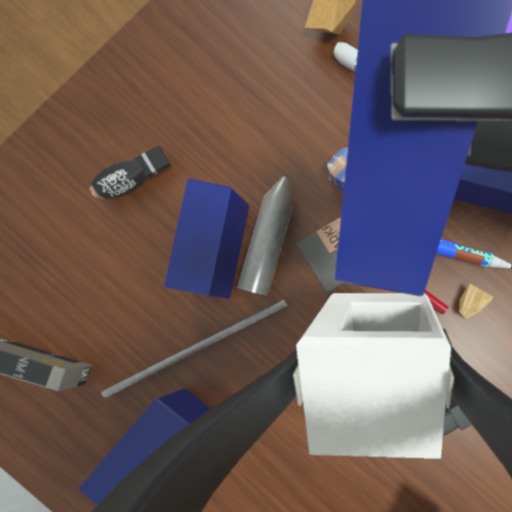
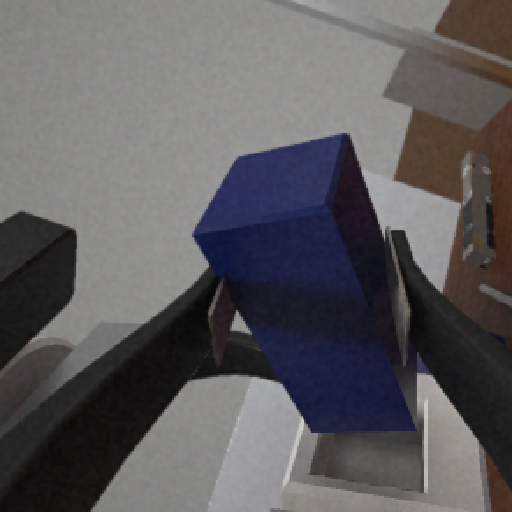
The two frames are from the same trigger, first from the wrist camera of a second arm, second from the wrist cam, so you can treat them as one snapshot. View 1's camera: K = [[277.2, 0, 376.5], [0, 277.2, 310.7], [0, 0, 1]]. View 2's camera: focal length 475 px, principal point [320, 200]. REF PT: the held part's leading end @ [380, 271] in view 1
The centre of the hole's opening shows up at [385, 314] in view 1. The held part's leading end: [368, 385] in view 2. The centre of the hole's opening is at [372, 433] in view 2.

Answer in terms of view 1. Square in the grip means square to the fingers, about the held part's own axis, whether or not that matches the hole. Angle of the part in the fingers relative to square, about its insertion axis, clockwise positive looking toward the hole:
+9°

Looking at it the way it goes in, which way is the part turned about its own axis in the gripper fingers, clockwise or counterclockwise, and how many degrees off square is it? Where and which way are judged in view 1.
9° clockwise

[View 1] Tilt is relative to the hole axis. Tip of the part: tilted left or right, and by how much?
Left by 11°

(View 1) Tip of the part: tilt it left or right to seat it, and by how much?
Right by 11°

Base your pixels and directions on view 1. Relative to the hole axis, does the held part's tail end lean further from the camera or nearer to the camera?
Nearer

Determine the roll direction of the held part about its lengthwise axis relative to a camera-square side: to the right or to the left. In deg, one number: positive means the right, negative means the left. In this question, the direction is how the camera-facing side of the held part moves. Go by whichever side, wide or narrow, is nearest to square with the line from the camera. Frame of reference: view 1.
2

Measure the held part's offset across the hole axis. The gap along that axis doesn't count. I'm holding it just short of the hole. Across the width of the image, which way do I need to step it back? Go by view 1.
To the right.

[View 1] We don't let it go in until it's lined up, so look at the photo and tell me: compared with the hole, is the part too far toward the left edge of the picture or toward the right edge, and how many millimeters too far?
Toward the left edge, 2 mm

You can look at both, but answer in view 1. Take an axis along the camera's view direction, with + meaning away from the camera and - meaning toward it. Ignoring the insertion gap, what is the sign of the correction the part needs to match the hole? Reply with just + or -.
+

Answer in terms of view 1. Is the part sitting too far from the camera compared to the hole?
No
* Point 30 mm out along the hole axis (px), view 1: [385, 245]
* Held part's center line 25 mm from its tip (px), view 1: [393, 210]
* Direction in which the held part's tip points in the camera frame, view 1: [-0.17, 0.82, 0.55]
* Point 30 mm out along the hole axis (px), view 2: [372, 367]
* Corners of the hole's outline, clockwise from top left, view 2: [332, 388], [424, 400], [423, 490], [312, 472]
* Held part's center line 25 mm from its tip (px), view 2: [346, 336]
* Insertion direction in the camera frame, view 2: [0.05, 0.91, 0.42]
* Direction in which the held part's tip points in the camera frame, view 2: [0.32, 0.79, 0.52]
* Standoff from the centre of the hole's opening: 20 mm
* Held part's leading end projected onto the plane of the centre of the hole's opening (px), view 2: [368, 428]
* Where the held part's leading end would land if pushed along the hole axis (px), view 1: [380, 316]

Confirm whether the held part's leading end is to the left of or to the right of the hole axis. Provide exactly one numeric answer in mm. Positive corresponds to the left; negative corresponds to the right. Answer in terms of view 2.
1

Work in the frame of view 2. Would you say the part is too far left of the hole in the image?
Yes
